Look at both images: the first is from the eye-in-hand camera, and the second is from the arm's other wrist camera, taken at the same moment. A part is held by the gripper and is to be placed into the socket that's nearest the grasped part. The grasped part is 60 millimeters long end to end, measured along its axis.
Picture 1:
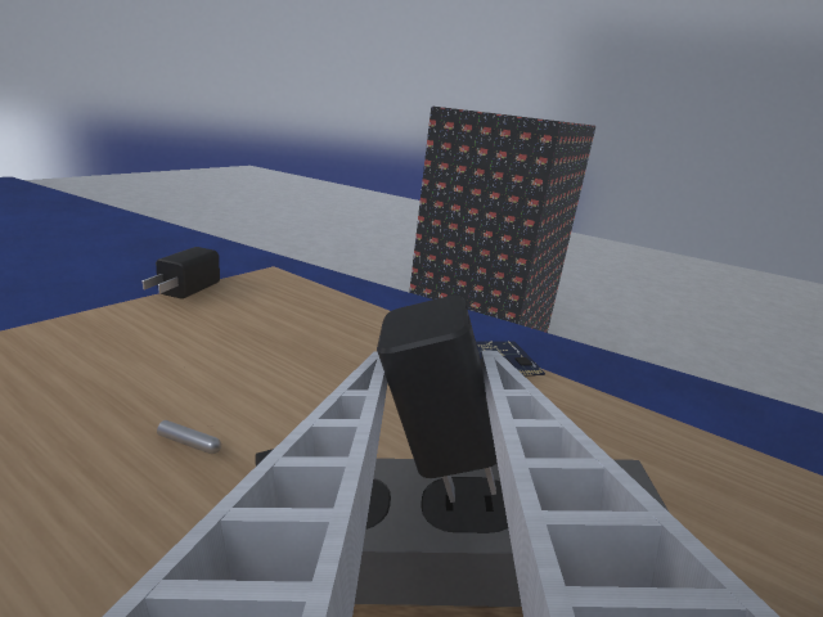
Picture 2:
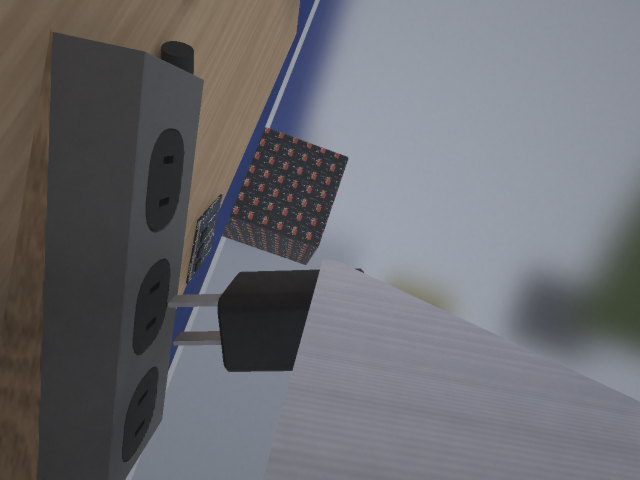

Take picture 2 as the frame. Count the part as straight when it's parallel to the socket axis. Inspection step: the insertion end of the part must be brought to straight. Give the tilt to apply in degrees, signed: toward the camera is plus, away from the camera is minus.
7.4°

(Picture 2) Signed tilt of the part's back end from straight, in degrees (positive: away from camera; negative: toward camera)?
-7.4°

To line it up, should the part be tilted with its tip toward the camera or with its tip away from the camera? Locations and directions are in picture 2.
Tilt it 7.4° with its tip toward the camera.

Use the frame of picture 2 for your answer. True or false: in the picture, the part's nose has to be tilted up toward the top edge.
True

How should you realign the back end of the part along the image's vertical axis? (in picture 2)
Tilt it down

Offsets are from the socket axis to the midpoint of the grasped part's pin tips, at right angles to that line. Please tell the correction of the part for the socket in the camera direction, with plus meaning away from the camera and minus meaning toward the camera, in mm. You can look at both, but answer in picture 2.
+4 mm

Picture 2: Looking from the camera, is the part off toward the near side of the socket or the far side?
Near side

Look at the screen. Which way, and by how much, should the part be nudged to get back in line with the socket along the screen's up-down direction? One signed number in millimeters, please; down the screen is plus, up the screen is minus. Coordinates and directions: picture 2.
-3 mm

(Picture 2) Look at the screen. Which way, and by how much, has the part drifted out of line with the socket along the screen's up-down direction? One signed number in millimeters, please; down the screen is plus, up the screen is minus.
+3 mm

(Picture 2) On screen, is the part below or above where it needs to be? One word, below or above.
below
